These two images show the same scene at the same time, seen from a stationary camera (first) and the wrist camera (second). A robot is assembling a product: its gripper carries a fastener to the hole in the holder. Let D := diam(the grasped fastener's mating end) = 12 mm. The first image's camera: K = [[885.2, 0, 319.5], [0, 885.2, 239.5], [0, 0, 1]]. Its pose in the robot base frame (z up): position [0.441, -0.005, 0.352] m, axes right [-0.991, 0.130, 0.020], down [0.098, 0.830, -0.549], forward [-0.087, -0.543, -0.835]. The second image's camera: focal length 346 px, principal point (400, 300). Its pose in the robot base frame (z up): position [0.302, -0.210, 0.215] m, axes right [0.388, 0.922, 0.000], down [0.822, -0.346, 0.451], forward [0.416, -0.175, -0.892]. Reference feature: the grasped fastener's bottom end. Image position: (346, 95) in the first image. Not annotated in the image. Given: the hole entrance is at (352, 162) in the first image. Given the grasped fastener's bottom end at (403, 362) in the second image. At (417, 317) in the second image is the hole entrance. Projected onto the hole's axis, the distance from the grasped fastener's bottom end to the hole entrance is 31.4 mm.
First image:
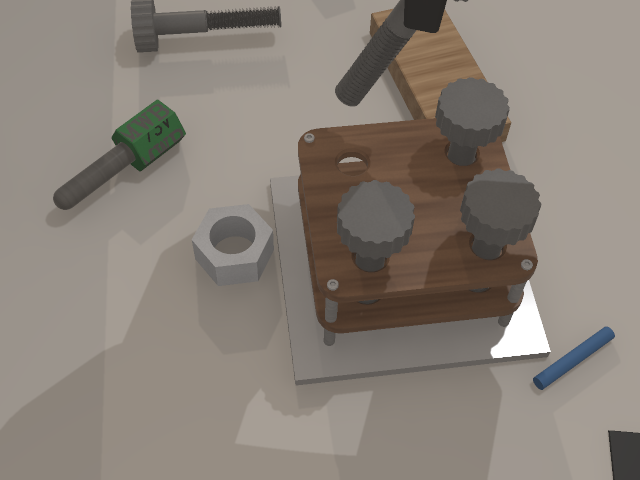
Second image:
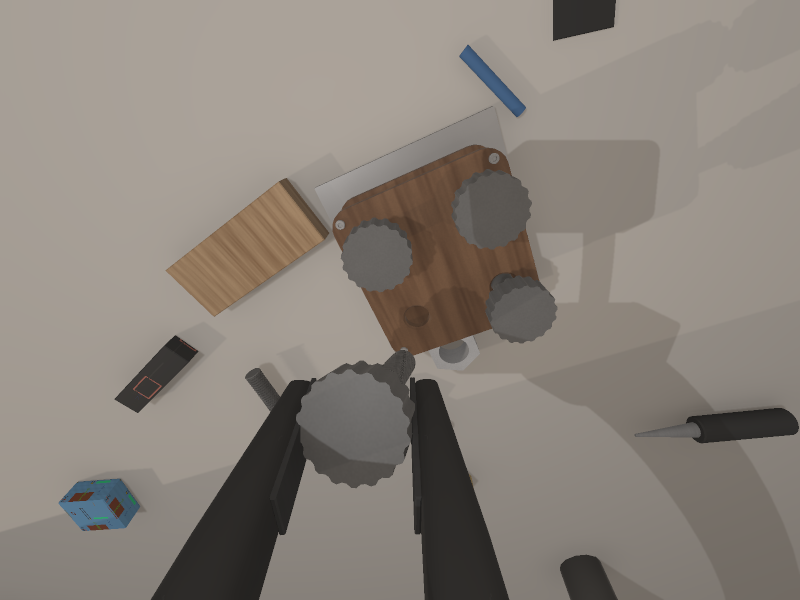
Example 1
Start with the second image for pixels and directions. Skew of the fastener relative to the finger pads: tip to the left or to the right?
right
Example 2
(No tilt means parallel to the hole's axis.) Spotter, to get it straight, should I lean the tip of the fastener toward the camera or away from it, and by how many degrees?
Toward the camera, 26°
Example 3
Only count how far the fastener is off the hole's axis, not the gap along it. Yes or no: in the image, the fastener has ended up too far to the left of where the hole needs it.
Yes
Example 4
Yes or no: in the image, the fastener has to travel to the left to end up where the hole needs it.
No
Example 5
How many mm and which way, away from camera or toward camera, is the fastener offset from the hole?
6 mm away from the camera.
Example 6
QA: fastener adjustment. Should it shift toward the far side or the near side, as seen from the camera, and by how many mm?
Near side, 6 mm
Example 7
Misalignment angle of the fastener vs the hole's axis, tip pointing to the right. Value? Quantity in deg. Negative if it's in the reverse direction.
8
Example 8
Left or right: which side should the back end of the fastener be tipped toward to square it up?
Right
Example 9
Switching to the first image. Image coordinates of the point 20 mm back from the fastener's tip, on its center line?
(372, 62)
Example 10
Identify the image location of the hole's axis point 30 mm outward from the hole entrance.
(356, 115)
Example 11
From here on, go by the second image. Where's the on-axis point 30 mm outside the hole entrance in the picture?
(420, 349)
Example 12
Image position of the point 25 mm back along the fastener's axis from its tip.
(393, 375)
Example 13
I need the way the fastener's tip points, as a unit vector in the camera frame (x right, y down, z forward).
[0.17, -0.03, 0.99]
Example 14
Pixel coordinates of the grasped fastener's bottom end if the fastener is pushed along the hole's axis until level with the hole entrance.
(402, 327)
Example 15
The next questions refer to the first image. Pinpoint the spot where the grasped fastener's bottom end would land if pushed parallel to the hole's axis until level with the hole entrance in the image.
(343, 145)
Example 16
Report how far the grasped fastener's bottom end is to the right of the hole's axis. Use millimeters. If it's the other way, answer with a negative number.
-4
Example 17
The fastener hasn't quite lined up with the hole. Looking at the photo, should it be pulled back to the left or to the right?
It should be pulled back to the right.
